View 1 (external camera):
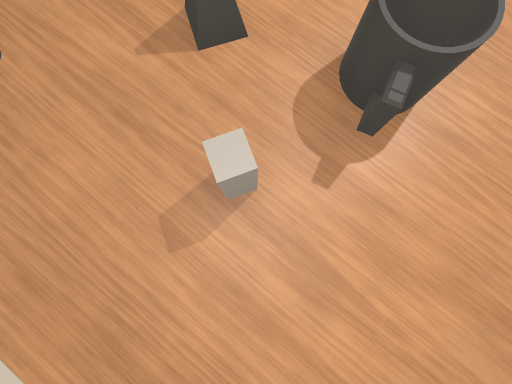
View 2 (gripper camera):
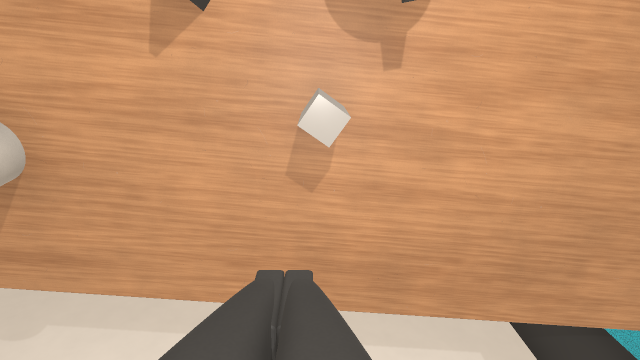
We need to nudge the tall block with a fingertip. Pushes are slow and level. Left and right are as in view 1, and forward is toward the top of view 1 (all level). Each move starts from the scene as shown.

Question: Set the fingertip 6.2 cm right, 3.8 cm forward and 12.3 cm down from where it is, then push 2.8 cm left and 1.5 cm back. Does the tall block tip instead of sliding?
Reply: Yes

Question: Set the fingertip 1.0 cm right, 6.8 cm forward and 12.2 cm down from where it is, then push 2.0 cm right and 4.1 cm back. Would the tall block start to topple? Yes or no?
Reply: Yes

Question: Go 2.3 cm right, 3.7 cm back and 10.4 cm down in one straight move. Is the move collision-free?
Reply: Yes.

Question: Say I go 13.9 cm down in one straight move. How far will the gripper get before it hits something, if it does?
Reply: All the way
